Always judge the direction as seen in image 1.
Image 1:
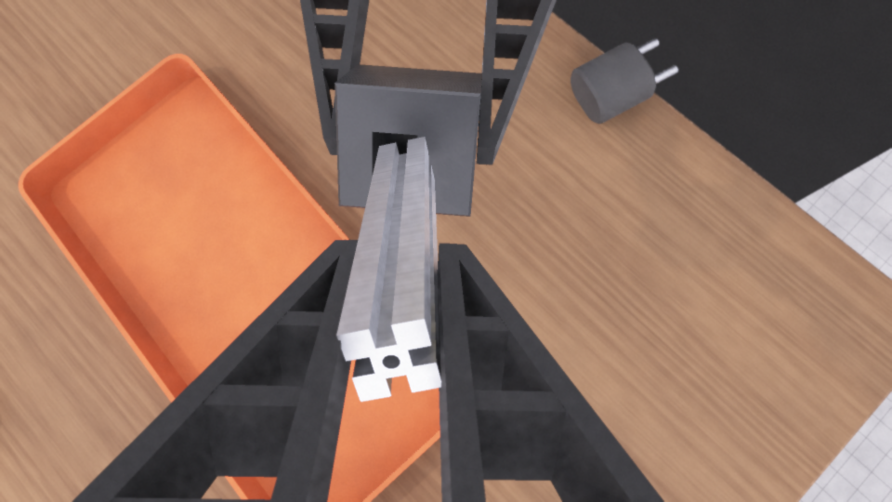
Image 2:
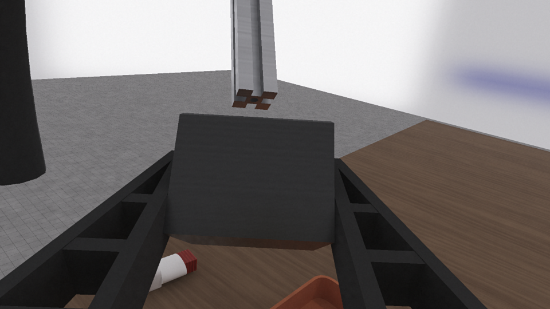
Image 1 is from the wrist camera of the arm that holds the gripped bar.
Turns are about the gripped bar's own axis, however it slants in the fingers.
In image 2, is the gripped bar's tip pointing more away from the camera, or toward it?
Toward

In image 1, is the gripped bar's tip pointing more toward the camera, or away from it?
Away

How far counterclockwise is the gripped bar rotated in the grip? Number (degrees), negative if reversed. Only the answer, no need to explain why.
+15
